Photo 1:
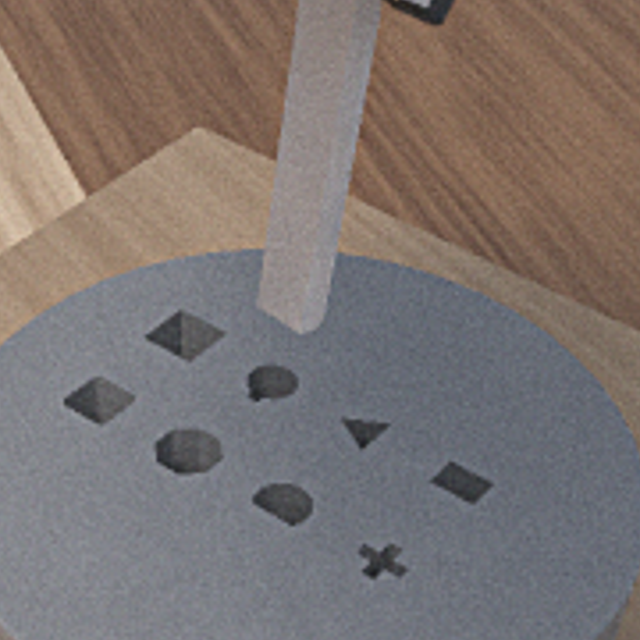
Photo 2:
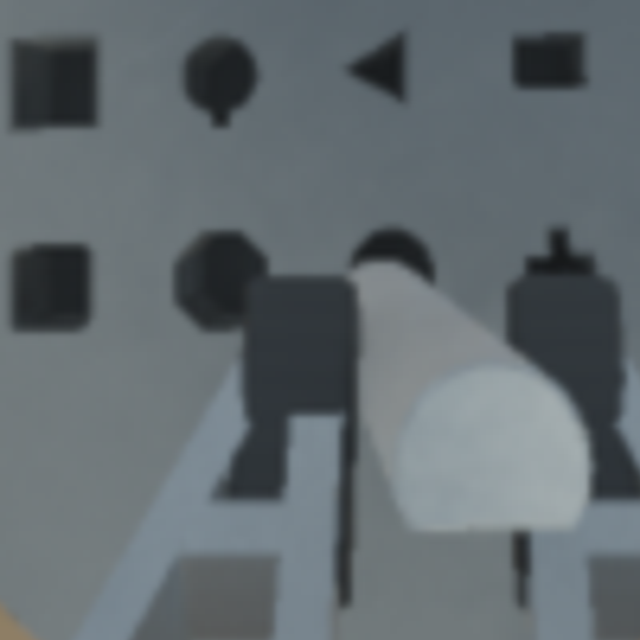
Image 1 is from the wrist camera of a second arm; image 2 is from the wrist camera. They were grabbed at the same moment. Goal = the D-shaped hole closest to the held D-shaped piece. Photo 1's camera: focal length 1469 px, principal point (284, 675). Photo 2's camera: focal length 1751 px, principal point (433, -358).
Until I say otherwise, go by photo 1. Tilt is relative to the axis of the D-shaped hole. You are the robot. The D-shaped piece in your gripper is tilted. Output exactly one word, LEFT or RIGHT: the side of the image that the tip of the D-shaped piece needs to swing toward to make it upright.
RIGHT
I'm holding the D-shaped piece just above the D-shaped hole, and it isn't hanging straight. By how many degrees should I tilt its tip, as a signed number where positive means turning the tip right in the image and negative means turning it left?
4°
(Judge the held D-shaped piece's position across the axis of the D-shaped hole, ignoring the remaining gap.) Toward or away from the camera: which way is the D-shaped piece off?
Toward the camera
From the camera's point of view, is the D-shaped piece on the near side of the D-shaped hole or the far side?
The near side.
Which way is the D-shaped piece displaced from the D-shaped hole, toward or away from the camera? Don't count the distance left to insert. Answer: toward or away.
toward
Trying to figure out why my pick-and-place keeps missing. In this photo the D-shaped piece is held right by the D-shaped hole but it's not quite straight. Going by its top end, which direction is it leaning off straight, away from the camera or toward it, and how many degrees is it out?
Toward the camera, 3°
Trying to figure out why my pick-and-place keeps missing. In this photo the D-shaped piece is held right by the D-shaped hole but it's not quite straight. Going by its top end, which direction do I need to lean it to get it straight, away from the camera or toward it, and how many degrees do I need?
Away from the camera, 3°
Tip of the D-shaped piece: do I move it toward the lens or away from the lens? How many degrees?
Toward the lens, 3°
